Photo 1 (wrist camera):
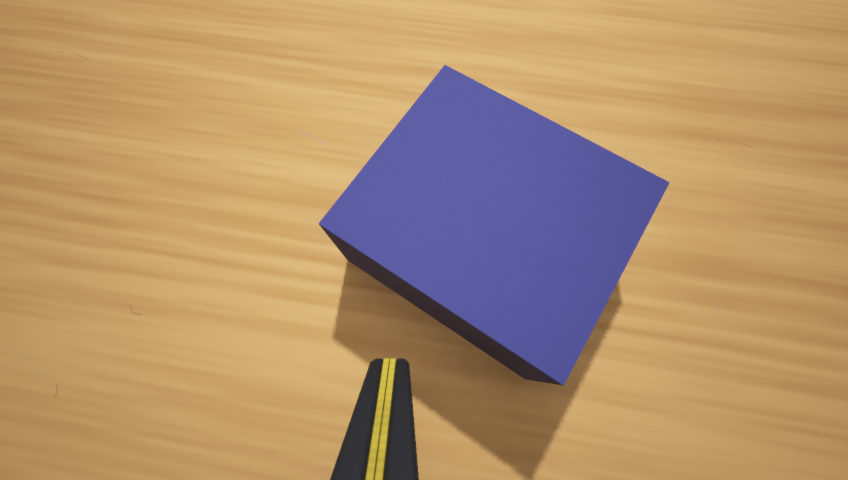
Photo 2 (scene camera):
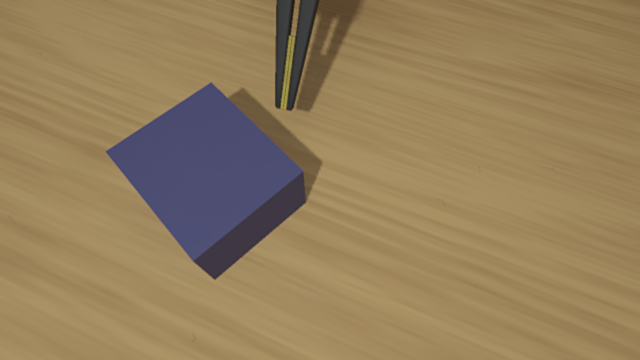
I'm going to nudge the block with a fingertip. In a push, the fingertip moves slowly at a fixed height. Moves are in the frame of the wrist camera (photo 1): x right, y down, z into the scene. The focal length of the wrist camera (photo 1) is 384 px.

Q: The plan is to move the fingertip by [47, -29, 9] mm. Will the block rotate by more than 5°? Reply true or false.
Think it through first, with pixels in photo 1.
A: The push goes from [390, 363] to [561, 248].
In photo 1, it goes mostly right.
The center of mass is at [486, 226]. Projected to the push's height, it's at [493, 209].
The push's line passes below the center of mass.
Pushing right, below the center of mass, turns it counterclockwise.
Answer: true

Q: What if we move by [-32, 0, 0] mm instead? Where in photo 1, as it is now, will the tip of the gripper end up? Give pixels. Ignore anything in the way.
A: [262, 363]

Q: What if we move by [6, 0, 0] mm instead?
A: [414, 363]
